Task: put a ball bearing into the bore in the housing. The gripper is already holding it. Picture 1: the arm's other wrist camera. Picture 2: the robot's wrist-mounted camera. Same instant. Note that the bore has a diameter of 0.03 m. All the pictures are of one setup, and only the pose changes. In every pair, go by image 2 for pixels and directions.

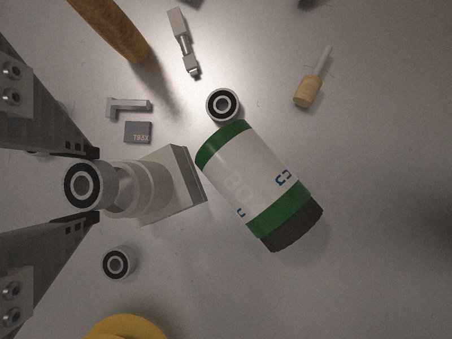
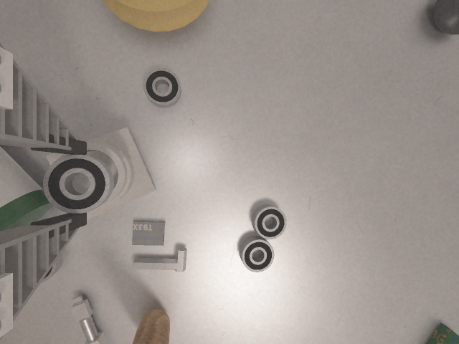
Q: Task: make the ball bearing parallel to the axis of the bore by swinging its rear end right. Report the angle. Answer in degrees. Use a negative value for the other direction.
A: 0
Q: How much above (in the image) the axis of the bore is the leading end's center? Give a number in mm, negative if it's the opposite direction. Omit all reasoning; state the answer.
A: -4.0
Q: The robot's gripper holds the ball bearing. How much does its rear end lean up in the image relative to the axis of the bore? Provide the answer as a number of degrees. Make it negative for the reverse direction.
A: 0
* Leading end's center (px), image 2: (84, 182)

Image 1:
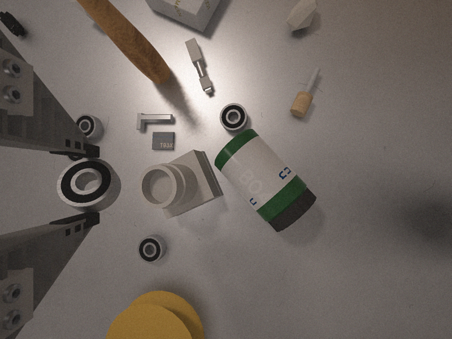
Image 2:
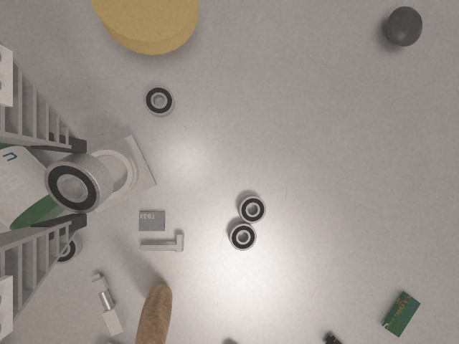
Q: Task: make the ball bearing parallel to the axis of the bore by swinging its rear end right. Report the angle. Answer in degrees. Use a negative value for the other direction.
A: 21
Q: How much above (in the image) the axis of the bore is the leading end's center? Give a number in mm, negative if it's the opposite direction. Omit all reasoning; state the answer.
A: -1.9
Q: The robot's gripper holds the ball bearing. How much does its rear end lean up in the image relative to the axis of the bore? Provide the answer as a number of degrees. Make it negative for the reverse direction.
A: -25
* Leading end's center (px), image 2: (87, 178)
